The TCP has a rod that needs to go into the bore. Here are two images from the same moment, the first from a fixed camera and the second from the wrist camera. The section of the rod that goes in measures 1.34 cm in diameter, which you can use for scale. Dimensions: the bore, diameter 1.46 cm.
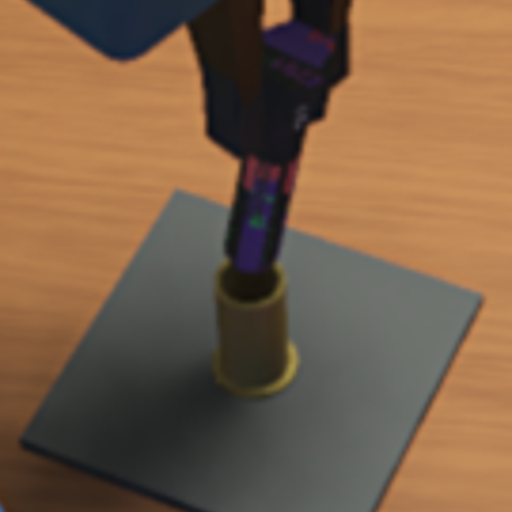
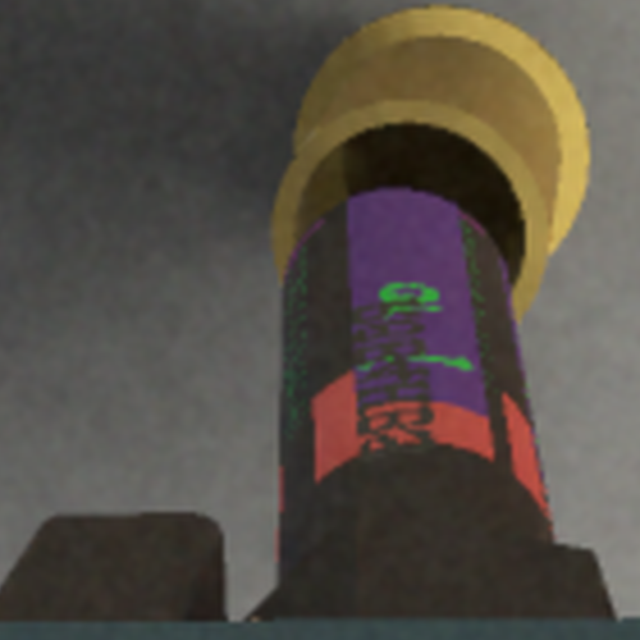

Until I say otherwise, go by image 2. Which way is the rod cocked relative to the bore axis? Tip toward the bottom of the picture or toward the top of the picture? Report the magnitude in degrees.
8° up
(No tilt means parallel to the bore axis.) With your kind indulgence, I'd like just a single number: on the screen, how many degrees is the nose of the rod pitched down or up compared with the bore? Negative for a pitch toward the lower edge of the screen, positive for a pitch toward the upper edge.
+8°
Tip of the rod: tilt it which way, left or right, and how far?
6° to the right
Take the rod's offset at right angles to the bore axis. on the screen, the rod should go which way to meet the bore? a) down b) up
b
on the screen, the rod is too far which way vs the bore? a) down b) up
a
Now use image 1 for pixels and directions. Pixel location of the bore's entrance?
(249, 279)
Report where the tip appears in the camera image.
(251, 249)
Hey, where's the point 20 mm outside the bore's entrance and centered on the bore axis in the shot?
(246, 227)
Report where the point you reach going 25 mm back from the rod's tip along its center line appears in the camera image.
(265, 183)
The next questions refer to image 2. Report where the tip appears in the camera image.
(396, 298)
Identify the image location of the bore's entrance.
(410, 237)
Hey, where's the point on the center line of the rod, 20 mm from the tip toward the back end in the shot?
(406, 420)
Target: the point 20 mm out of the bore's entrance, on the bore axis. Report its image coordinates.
(385, 301)
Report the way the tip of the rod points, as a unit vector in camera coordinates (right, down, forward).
[-0.12, -0.39, 0.91]
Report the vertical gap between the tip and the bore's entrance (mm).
13
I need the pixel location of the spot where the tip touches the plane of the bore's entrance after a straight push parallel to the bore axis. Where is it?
(411, 257)
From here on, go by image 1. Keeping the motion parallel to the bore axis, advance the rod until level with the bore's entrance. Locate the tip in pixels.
(253, 282)
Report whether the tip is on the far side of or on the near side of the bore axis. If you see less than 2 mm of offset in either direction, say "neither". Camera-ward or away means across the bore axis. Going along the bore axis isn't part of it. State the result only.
neither
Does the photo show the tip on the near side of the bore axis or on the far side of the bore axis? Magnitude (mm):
1 mm to the near side
